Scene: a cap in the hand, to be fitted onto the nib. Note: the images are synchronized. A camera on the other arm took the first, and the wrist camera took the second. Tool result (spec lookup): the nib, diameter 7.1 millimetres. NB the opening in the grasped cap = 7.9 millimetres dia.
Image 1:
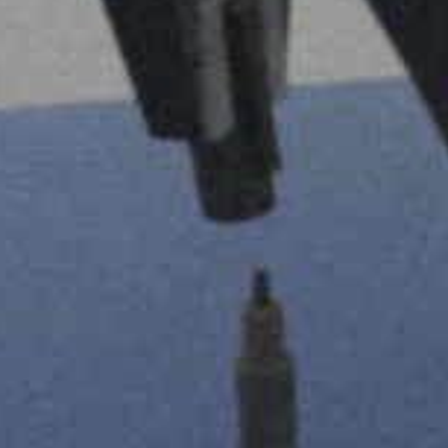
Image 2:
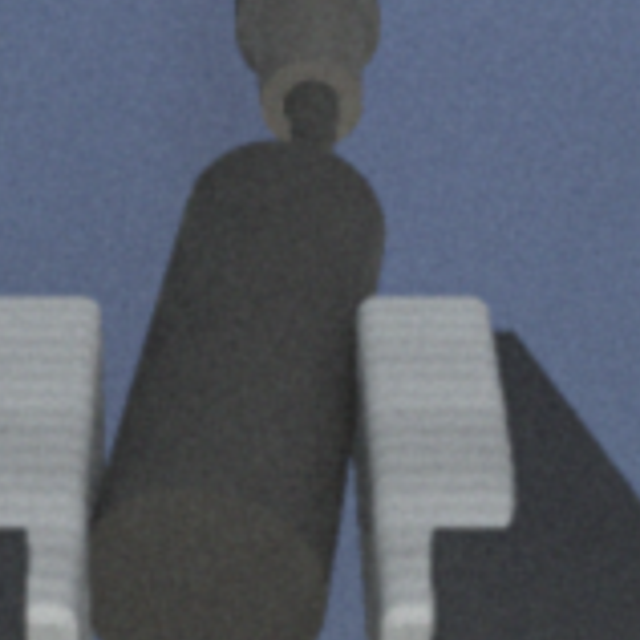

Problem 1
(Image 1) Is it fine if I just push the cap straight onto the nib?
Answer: Not yet. Tilt the cap's rear end 7 deg right and 5 deg away from the camera, pivoting on its leading end. Move the cap 2.7 mm right and 0.9 mm away from the camera. Then guide it straight on.
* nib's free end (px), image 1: (260, 270)
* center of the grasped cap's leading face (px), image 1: (239, 207)
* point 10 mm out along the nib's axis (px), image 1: (257, 210)
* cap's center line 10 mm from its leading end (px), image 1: (228, 148)
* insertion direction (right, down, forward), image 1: [-0.04, 0.93, 0.38]
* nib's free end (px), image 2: (314, 156)
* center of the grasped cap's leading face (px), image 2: (284, 227)
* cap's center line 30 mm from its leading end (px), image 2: (212, 544)
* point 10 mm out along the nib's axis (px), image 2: (319, 248)
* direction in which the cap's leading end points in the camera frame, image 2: [0.13, -0.52, 0.84]
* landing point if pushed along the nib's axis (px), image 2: (281, 127)
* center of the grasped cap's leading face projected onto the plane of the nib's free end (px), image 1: (242, 273)
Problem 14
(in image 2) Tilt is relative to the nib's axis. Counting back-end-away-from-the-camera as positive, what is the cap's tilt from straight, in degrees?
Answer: -4 degrees
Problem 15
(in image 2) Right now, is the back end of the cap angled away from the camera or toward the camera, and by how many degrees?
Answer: Toward the camera, 4 degrees
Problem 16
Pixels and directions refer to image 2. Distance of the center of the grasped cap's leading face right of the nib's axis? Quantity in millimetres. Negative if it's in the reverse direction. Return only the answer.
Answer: -1.9
